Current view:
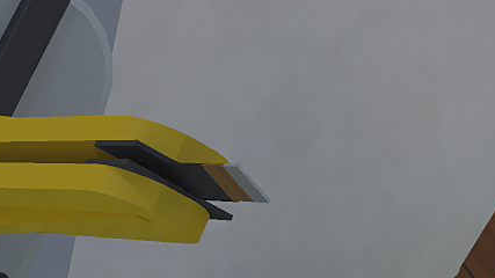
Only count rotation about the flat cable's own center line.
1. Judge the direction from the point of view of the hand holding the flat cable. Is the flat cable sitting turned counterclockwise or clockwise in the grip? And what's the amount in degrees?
Counterclockwise, 17°

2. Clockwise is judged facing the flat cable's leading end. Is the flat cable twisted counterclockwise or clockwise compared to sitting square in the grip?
Clockwise

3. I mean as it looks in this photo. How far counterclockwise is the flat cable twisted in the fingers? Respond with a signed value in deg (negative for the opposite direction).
-17

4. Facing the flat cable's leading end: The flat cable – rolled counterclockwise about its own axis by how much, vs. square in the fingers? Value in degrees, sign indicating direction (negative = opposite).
-17
